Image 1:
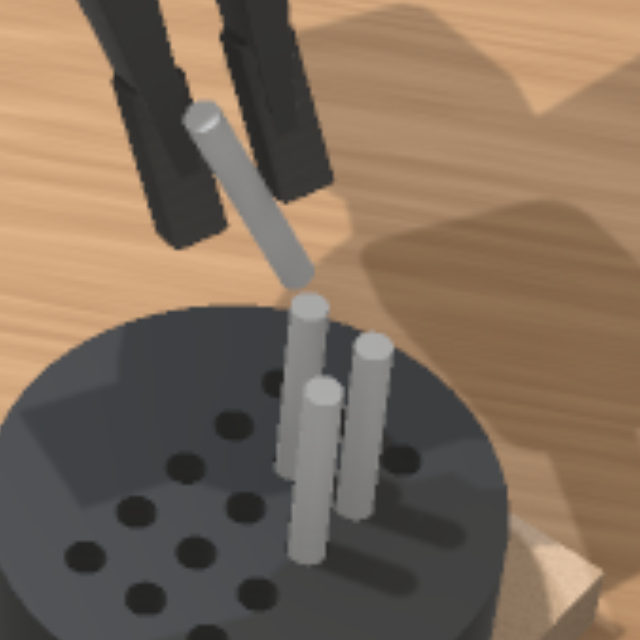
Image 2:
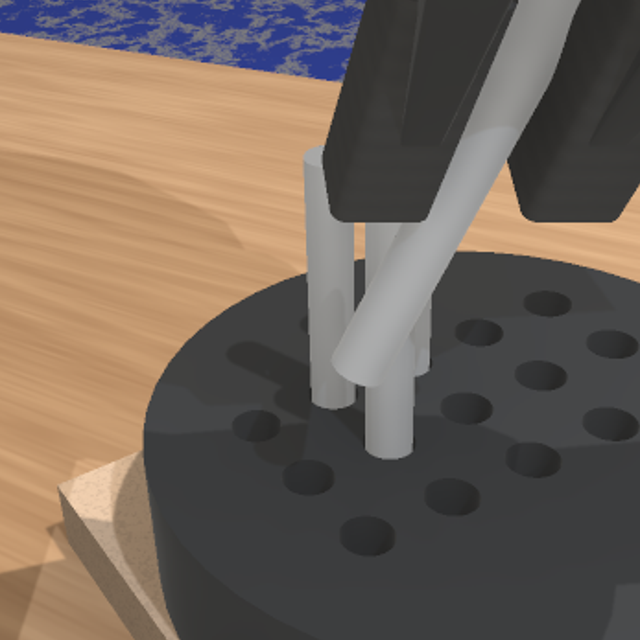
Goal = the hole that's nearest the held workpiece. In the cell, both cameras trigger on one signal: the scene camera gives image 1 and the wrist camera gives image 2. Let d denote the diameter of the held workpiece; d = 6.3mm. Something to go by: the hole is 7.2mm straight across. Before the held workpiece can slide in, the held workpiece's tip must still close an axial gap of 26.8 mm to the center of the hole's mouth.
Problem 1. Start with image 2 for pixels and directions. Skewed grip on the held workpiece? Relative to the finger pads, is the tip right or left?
Left
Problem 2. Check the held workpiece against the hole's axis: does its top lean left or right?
Right
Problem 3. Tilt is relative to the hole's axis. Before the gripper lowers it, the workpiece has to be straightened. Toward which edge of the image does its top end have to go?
Left
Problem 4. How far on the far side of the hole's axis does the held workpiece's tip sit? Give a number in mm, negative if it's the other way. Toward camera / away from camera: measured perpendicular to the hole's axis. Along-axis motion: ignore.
0
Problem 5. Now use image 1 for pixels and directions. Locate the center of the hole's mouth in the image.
(281, 383)
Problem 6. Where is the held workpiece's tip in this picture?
(297, 274)
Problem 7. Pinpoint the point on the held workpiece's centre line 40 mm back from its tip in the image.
(220, 146)
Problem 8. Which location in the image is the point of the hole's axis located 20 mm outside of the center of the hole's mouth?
(288, 304)
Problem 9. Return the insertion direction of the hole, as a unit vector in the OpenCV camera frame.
[-0.02, 0.73, 0.69]
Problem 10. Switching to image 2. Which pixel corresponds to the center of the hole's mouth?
(367, 535)
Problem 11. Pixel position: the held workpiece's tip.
(357, 369)
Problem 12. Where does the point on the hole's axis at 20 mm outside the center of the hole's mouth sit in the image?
(367, 413)
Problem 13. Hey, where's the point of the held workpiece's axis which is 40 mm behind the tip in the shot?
(530, 49)
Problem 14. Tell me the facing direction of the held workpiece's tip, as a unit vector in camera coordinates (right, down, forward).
[-0.28, 0.79, 0.54]
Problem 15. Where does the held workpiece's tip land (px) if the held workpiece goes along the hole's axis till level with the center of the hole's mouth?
(358, 537)
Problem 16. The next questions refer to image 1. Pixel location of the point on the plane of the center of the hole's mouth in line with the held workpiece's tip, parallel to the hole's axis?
(286, 380)
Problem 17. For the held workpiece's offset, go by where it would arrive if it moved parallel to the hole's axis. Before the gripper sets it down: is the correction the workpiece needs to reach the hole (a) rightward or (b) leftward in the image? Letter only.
b
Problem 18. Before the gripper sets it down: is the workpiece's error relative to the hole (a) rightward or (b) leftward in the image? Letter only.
a
